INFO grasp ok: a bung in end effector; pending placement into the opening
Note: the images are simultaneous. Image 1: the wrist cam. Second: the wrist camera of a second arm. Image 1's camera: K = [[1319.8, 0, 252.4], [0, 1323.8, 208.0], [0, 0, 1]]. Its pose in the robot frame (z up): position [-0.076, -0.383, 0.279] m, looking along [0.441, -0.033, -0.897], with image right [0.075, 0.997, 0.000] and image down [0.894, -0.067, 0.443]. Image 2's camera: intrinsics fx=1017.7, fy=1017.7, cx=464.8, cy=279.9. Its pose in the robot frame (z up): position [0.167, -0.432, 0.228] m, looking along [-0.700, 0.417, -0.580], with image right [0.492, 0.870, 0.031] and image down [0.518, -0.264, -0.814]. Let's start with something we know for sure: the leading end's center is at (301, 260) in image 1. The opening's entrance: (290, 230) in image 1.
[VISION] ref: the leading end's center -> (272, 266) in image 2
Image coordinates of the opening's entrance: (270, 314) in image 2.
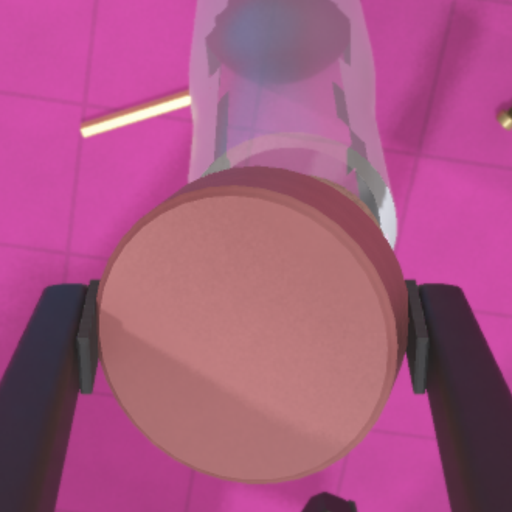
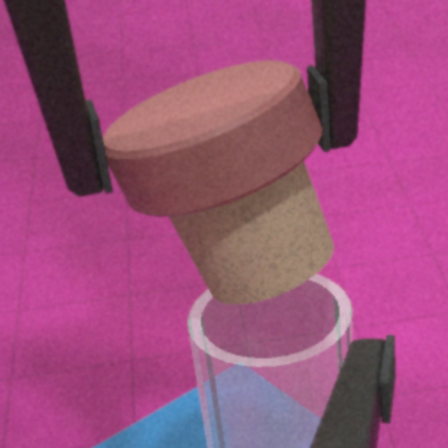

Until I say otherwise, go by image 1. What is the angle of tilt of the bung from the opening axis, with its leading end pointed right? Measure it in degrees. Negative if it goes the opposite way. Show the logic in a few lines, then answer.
Leading end at (301, 260)
30 mm back along its center line: (248, 330)
If it were straight, that would be at (309, 380)
The difference has a component of 58.3 px left
At about 8.38 px/mm, that's 58.3 / 8.38 = 7.0 mm
Its rear end leans asin(7.0 / 30) = 13° that way, so its leading end points right
Answer: 13

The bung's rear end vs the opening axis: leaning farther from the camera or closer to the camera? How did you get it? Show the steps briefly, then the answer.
Leading end at (301, 260)
30 mm back along its center line: (248, 330)
If it were straight, that would be at (309, 380)
The difference has a component of 46.9 px closer to the camera
At about 7.13 px/mm, that's 46.9 / 7.13 = 6.6 mm
Its rear end leans asin(6.6 / 30) = 13° that way, so its leading end points farther from the camera
Answer: closer
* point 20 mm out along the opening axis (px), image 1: (294, 298)
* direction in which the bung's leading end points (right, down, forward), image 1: [0.25, -0.24, 0.94]
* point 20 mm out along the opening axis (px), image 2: (262, 227)
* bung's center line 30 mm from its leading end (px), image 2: (208, 124)
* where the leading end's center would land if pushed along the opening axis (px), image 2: (276, 310)
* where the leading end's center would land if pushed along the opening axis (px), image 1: (299, 226)

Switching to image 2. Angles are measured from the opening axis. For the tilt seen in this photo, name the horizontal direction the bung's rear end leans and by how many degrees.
Left, 17°

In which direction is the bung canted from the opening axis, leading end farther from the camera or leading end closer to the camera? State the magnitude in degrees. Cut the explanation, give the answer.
closer, 8°

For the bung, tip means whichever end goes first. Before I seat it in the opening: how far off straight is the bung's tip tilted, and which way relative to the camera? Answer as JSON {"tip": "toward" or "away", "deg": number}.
{"tip": "toward", "deg": 8}
